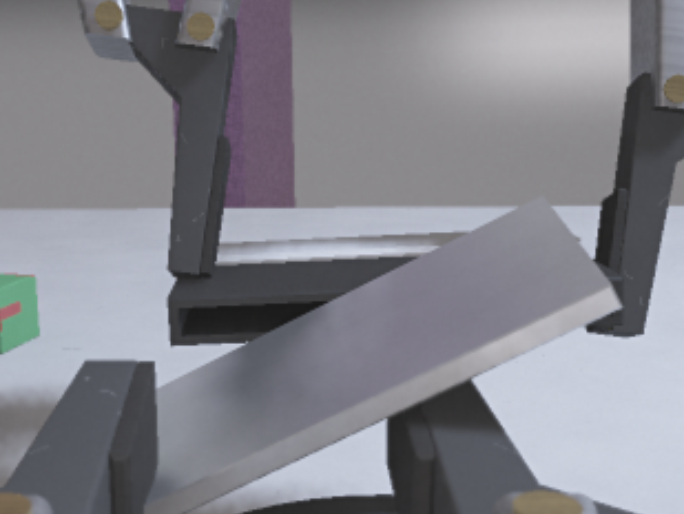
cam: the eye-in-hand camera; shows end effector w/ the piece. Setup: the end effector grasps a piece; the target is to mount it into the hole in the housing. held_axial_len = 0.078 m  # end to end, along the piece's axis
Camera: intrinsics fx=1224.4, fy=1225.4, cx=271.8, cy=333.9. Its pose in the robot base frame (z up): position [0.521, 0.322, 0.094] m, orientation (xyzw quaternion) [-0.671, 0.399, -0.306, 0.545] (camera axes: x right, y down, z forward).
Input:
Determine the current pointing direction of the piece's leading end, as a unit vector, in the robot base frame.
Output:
[0.93, 0.36, -0.02]
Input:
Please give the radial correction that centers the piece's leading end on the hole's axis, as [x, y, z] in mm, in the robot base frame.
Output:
[3.8, -6.9, -2.8]
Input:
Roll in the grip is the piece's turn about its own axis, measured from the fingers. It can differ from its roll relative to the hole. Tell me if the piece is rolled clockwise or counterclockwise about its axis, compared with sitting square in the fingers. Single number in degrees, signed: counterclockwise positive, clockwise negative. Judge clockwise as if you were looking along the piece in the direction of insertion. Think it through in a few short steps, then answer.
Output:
Across its leading end, its midline runs from (342, 295) to (349, 308)
Square in the fingers, that would run from (345, 294) to (345, 309)
So it's rolled about 28° counterclockwise
Final answer: 28
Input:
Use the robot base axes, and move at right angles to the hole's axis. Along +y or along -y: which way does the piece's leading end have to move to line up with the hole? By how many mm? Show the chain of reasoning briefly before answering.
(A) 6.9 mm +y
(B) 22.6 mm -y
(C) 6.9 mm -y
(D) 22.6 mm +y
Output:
Move right ≈ 8.0 mm, along [0.49, -0.87, -0.02]
Move toward the bottom of the picture ≈ 2.6 mm, along [-0.02, 0.01, -1.00]
y: 8.0 × -0.87 + 2.6 × 0.01 = -6.9 mm
Final answer: C
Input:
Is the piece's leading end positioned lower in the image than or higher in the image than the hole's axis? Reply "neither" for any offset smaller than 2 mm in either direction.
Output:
Higher
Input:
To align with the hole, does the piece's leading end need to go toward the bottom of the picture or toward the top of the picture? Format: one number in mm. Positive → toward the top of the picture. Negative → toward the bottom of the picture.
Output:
-2.6
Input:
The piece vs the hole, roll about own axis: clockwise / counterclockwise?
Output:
Counterclockwise
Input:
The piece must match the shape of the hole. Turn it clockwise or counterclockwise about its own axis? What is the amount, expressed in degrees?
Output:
Clockwise, 25°
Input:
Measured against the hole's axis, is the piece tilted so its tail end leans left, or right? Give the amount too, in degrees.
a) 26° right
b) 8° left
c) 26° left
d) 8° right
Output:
b
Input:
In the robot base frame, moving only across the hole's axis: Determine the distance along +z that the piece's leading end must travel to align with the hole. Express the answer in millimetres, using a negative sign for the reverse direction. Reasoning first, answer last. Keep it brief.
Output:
Move right ≈ 8.0 mm, along [0.49, -0.87, -0.02]
Move toward the bottom of the picture ≈ 2.6 mm, along [-0.02, 0.01, -1.00]
z: 8.0 × -0.02 + 2.6 × -1.0 = -2.8 mm
Final answer: -2.8
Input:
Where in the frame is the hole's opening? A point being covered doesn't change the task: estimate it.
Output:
(395, 312)
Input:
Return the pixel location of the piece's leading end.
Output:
(345, 302)
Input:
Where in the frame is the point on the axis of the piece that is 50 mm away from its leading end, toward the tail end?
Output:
(305, 383)
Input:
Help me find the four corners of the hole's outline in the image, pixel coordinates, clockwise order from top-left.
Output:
(177, 308), (613, 287), (613, 316), (179, 336)
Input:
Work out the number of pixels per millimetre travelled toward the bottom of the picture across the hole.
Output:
6.5
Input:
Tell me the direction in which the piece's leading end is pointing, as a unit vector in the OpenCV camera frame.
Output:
[0.14, -0.20, 0.97]
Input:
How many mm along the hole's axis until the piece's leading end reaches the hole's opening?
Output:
Hard to tell from nearly end-on: about 1 to 20 mm. A look from the side would settle it.
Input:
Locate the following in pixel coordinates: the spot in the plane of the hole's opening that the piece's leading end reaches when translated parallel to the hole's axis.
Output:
(343, 295)
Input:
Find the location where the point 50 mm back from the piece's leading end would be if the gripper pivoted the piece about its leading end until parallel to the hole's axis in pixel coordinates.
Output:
(371, 385)
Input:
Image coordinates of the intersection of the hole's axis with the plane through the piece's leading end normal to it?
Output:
(399, 319)
